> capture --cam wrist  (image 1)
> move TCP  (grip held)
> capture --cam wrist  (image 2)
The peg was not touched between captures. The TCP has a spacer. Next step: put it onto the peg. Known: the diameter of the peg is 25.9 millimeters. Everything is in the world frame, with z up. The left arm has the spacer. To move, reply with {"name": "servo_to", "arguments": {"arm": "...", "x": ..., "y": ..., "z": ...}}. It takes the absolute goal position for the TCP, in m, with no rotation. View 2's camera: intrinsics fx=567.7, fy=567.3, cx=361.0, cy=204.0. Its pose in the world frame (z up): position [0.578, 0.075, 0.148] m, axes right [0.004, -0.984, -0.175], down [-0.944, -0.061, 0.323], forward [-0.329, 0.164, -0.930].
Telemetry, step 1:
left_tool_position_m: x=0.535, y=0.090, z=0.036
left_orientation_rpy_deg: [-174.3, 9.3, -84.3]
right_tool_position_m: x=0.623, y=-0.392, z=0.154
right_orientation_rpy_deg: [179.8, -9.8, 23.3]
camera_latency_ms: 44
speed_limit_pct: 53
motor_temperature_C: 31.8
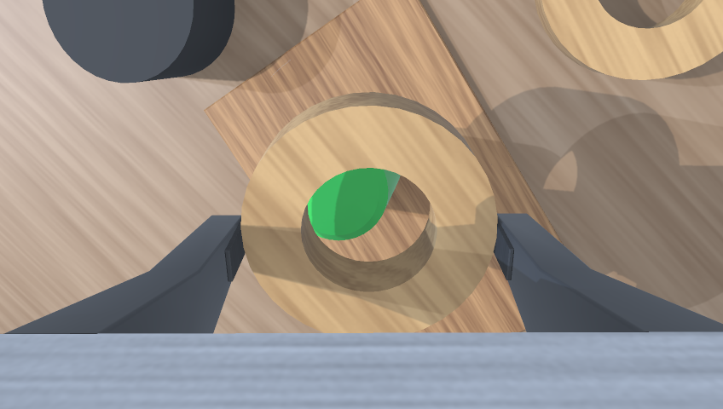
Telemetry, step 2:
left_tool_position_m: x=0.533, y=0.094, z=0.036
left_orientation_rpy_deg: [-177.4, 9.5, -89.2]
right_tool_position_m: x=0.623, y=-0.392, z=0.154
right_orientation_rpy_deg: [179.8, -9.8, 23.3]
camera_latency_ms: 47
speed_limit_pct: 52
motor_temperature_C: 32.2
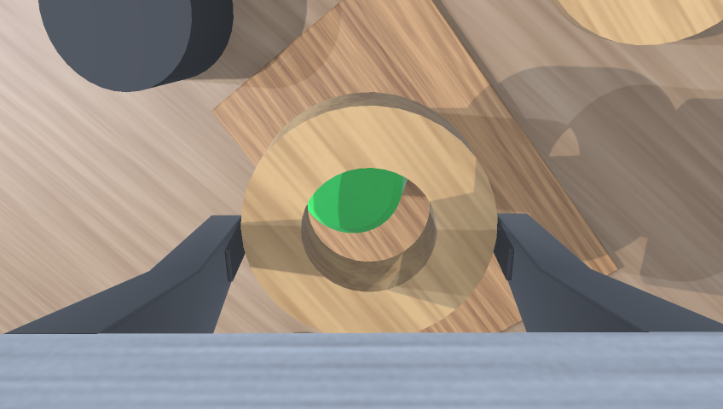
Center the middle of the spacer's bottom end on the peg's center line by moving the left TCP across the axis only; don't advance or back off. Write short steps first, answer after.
Now at x=0.533, y=0.094, z=0.036
Move by x=0.002, y=0.006, z=0.000
x: 0.533 + 0.002 = 0.535
y: 0.094 + 0.006 = 0.100
z: 0.036 + 0.000 = 0.036
Final answer: {"name": "servo_to", "arguments": {"arm": "left", "x": 0.535, "y": 0.100, "z": 0.036}}
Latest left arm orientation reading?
[-177.4, 9.5, -89.2]
